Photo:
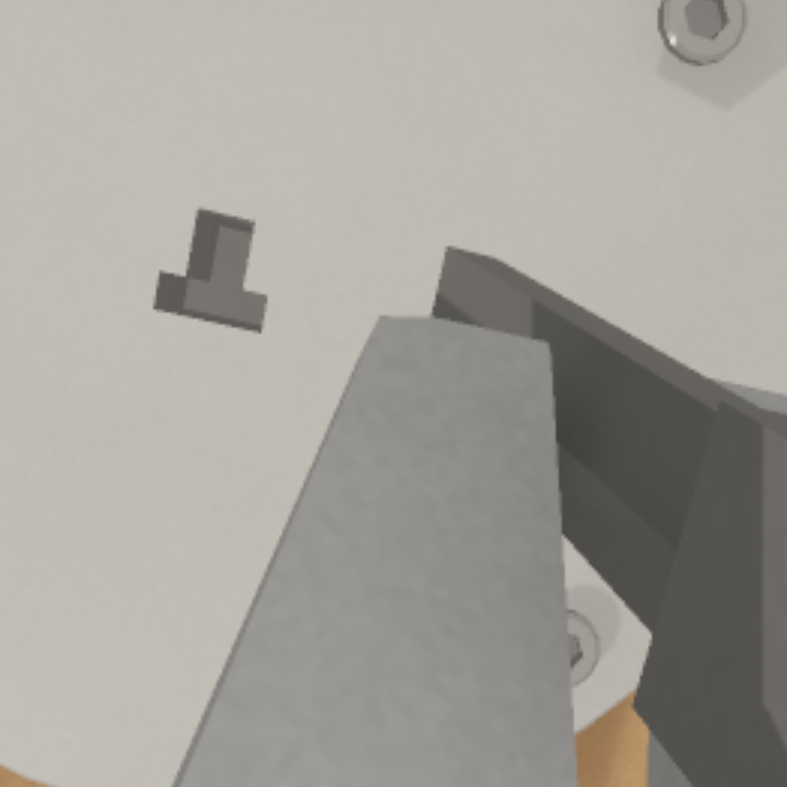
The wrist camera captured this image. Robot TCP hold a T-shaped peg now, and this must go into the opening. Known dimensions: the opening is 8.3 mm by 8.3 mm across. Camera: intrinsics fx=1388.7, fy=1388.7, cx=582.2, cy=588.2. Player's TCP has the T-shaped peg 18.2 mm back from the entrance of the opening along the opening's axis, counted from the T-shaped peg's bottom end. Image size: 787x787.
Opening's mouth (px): x=217, y=268
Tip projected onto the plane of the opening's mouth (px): x=435, y=304
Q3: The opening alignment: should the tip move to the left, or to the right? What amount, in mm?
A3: Left, 17.0 mm
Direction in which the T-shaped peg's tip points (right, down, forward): [-0.29, -0.35, 0.89]
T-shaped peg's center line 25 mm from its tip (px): x=559, y=383
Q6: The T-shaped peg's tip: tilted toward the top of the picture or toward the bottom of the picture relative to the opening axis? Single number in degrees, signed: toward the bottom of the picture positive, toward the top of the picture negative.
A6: -9
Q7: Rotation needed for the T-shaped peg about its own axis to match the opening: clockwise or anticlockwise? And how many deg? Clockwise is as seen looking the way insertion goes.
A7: 0 deg
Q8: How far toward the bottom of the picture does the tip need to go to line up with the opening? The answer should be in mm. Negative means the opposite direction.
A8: -2.8
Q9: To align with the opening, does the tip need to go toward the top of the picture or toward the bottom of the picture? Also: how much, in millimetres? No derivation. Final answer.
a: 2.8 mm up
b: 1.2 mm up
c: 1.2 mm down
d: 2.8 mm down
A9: a
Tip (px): x=458, y=304
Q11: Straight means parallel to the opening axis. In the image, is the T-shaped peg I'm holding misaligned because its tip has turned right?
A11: No
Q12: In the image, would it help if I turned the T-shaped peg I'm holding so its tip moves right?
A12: Yes
